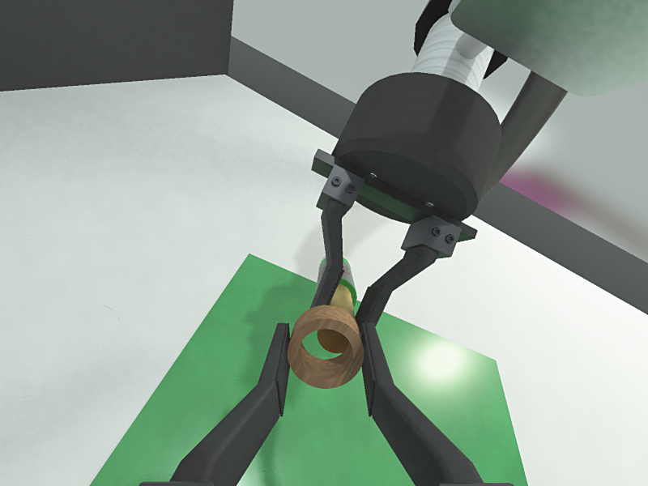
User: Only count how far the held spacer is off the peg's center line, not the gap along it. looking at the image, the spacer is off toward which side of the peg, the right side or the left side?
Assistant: the left side

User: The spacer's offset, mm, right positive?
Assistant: -5.7 mm

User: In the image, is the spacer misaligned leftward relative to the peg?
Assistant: Yes
